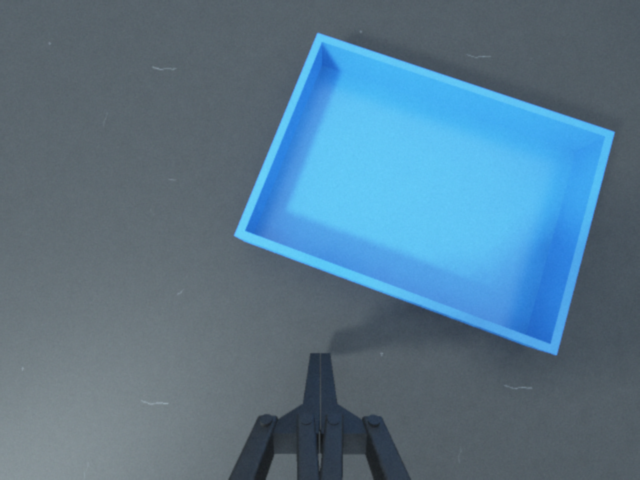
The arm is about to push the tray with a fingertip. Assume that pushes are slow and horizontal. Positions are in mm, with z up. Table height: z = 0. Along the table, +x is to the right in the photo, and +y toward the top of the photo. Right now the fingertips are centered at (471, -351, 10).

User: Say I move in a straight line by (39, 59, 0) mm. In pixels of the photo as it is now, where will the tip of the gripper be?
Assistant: (392, 245)

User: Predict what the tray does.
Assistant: It slides along with almost no turn.

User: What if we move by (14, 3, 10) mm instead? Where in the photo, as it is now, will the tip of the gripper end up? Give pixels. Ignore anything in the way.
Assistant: (349, 360)
